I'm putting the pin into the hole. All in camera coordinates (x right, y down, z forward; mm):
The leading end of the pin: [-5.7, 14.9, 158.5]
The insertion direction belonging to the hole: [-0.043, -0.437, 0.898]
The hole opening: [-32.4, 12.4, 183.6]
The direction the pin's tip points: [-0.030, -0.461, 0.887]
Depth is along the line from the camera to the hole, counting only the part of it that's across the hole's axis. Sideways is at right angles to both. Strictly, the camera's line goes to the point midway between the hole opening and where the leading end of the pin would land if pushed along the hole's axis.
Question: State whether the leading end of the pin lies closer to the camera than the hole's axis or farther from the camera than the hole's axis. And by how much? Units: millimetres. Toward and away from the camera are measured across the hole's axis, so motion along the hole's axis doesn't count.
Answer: closer, 12.4 mm
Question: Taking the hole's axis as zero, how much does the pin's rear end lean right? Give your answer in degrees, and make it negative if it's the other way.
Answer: -1
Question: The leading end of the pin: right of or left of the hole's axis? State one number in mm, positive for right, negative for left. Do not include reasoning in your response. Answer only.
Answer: 24.1
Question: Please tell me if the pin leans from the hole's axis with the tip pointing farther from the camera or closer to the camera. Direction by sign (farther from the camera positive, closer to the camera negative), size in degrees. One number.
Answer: -2
